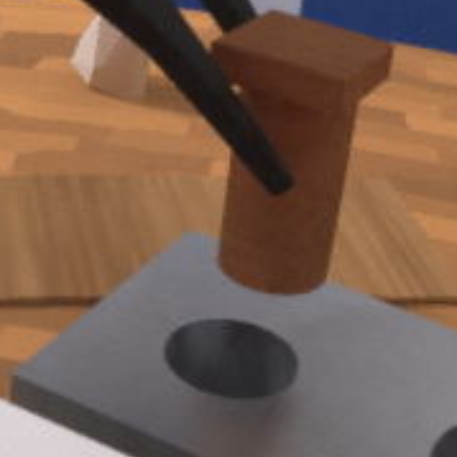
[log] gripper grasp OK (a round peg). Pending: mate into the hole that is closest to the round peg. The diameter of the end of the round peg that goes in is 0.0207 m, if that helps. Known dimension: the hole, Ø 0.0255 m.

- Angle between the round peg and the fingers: 42 degrees
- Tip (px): (272, 265)
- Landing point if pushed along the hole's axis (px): (260, 332)
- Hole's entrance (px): (231, 357)
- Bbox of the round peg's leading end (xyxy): [217, 237, 327, 295]
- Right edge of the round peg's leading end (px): (327, 275)
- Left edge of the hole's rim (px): (164, 345)
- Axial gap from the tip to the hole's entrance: 15.1 mm

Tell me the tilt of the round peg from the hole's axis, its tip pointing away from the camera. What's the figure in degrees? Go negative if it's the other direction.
0

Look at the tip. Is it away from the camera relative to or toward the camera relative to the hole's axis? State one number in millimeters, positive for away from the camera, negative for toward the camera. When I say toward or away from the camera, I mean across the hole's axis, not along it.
9.9

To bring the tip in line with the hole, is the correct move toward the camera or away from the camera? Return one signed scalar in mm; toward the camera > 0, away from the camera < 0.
9.9
